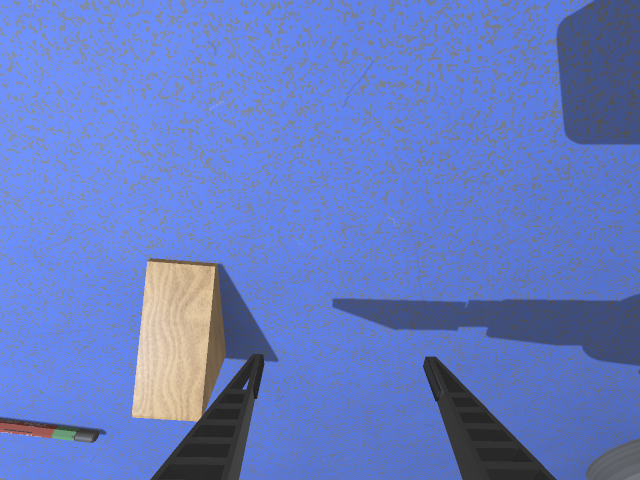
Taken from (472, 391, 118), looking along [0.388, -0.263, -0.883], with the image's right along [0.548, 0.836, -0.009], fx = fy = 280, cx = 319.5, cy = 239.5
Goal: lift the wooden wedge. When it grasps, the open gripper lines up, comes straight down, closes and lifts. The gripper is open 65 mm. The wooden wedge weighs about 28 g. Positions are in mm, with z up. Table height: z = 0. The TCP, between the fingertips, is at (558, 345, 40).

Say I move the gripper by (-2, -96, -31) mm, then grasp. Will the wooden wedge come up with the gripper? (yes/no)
no
